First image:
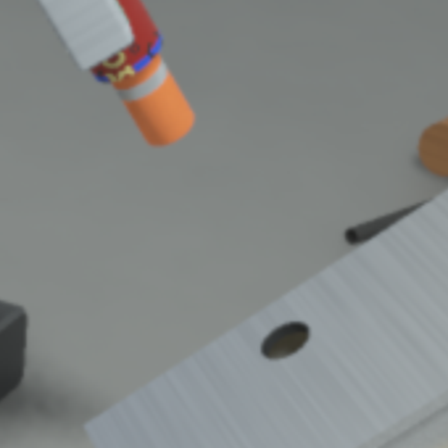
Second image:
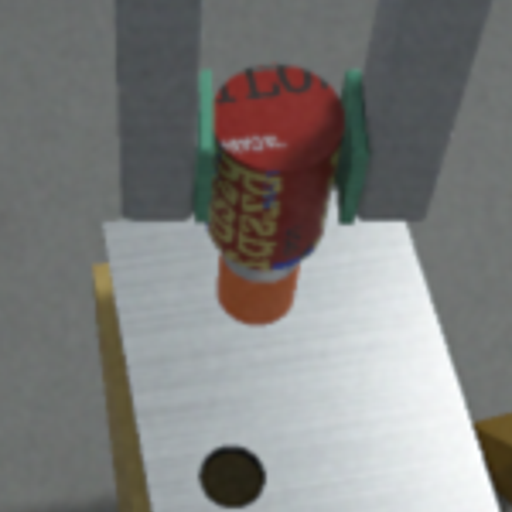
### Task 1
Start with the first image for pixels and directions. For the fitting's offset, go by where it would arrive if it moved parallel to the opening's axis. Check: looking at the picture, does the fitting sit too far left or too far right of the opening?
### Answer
Too far right

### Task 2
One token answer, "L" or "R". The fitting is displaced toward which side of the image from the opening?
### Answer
R

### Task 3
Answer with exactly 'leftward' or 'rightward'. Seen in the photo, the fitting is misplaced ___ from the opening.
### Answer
rightward
